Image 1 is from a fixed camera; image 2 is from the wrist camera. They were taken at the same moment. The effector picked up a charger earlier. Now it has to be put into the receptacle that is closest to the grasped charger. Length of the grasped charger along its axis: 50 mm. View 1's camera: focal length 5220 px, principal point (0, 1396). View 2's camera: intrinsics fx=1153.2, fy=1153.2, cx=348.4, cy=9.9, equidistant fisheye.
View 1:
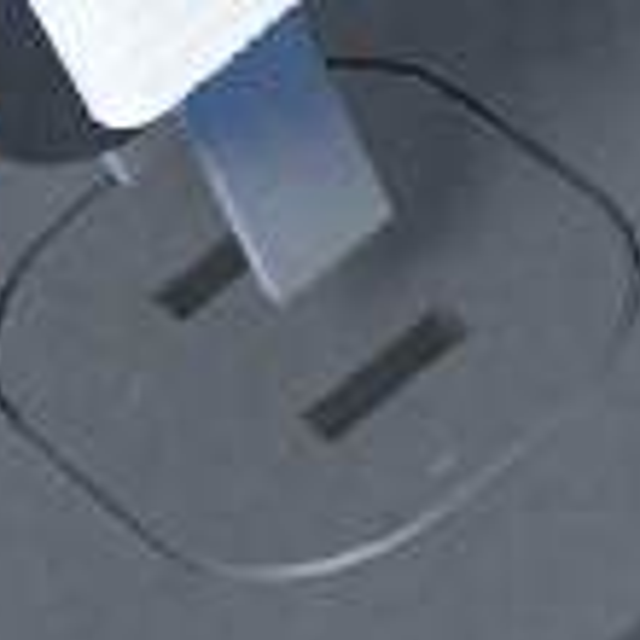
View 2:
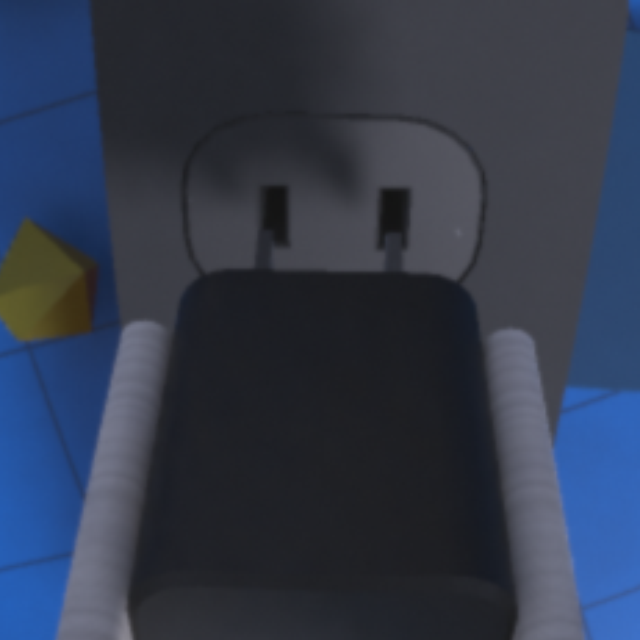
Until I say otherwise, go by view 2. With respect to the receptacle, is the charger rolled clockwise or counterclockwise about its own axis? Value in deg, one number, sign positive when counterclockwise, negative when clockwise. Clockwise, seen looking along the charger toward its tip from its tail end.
0
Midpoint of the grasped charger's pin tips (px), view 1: (253, 199)
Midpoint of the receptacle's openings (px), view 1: (304, 309)
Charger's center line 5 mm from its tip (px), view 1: (214, 119)
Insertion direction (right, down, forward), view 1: [0.38, 0.53, 0.75]
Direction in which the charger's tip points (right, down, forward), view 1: [0.38, 0.53, 0.75]
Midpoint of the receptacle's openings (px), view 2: (333, 218)
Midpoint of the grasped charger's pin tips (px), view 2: (329, 254)
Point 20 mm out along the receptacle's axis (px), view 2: (331, 344)
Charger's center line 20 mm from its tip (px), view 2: (326, 391)
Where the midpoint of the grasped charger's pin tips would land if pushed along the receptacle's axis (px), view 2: (329, 216)
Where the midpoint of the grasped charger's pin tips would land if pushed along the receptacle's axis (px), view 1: (304, 302)
